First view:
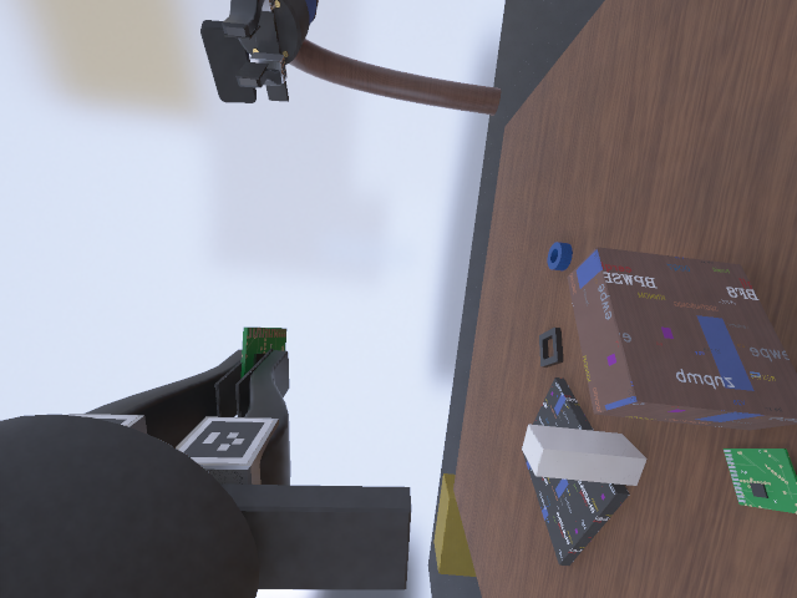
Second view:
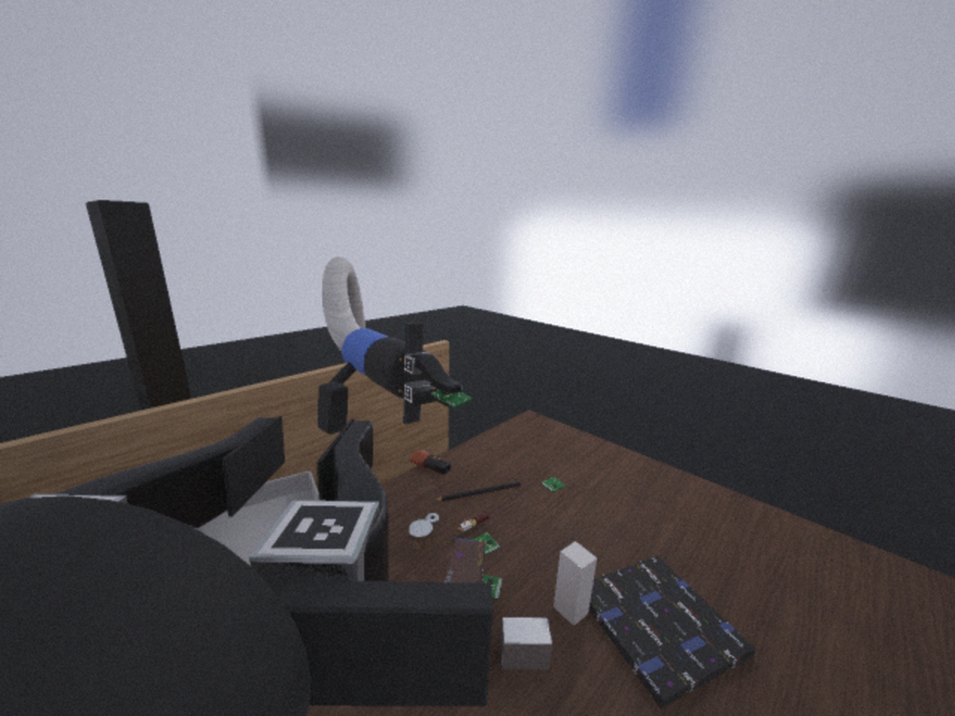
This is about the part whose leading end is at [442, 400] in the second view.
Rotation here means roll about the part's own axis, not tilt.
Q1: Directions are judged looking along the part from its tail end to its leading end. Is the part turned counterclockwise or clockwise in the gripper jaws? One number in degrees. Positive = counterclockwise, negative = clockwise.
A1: 13
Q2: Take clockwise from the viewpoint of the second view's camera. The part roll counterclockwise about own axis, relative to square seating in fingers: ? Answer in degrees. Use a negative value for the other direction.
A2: -13
